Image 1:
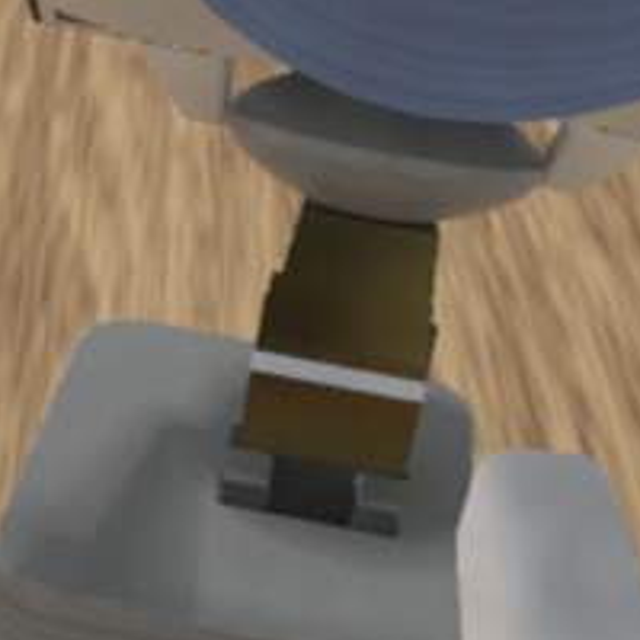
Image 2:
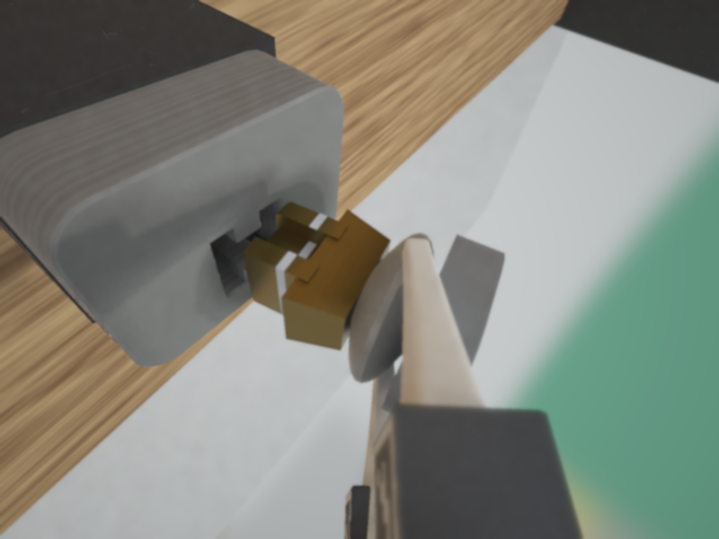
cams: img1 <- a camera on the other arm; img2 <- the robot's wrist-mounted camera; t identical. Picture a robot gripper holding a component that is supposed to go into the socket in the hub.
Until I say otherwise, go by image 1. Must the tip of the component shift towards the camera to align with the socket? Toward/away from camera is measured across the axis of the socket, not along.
yes

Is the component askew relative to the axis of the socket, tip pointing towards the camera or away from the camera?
towards
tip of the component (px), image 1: (322, 442)
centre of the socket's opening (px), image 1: (315, 476)
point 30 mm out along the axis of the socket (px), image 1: (365, 238)
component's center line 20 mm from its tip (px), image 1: (357, 275)
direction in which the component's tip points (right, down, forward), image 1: [-0.17, 0.90, 0.40]
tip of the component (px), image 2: (269, 251)
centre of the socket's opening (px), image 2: (253, 249)
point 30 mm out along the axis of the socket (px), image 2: (342, 316)
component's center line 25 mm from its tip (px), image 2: (356, 289)
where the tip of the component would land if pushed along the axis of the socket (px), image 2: (260, 244)
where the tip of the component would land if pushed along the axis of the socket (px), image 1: (317, 466)

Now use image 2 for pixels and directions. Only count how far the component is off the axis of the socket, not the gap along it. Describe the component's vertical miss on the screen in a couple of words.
Too far up

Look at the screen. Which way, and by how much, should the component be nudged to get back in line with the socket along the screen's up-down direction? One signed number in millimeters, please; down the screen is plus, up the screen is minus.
+2.1 mm
